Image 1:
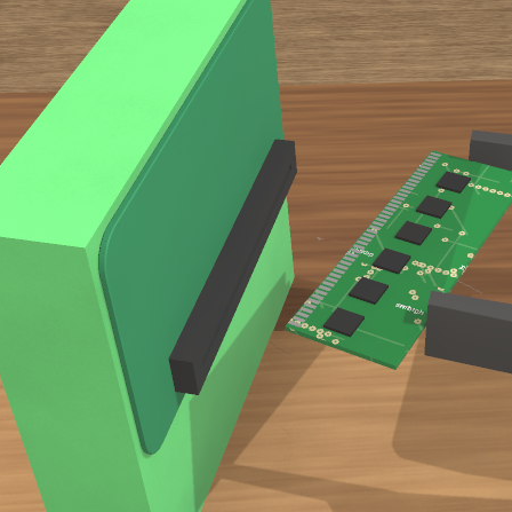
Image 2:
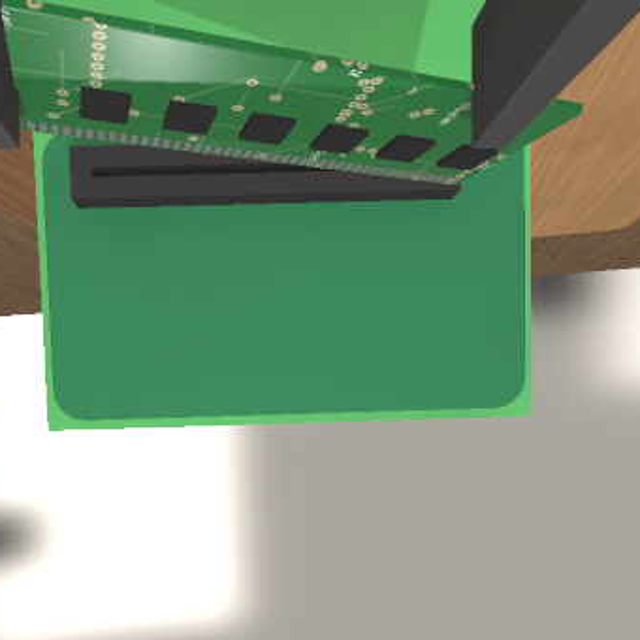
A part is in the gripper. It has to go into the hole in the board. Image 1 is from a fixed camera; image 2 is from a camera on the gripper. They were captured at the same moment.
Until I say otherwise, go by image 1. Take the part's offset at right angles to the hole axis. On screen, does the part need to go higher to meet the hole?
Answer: No
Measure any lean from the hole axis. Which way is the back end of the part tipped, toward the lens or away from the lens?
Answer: Toward the lens
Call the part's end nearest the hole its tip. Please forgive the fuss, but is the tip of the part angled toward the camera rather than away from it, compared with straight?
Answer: No
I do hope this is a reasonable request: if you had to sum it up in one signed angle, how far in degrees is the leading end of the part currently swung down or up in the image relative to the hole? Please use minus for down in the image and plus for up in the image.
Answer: +9°
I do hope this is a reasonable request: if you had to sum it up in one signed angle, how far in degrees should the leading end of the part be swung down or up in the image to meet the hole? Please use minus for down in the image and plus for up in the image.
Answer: -9°
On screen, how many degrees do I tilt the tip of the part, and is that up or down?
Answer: 9°, down
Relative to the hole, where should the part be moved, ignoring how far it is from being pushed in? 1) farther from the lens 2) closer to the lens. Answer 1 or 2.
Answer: 1
